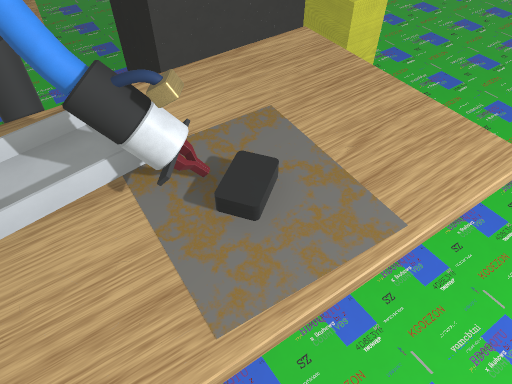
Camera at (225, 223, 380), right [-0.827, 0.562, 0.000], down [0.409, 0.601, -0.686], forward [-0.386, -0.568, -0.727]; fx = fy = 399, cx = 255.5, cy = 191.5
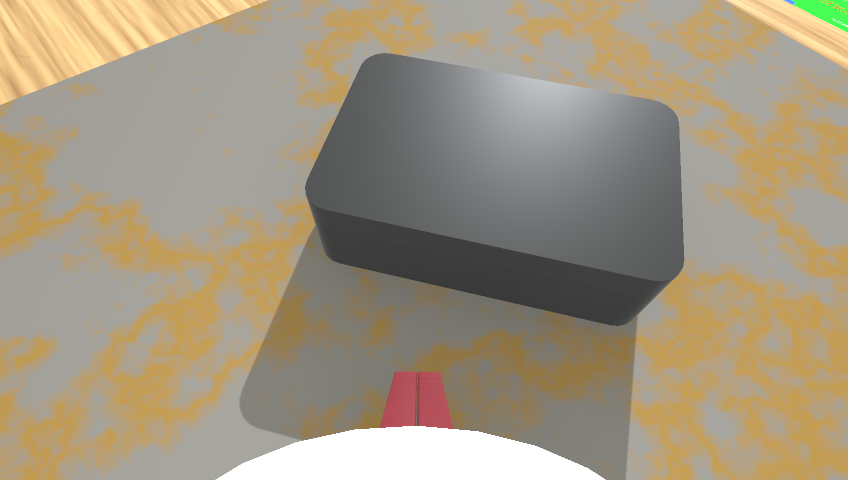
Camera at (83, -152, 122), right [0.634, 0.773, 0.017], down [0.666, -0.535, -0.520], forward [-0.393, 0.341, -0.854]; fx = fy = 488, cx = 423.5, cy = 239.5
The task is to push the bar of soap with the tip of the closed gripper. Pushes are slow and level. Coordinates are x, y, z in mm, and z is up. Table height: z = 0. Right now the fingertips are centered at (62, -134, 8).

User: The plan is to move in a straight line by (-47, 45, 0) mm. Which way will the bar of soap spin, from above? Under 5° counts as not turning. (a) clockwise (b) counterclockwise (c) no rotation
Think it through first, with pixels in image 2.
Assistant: The push goes from (417, 395) to (436, 174).
In image 2, it goes mostly up.
The center of mass is at (494, 181). Projected to the push's height, it's at (492, 193).
The push's line passes left of the center of mass.
Pushing up, left of the center of mass, turns it clockwise.
Answer: a
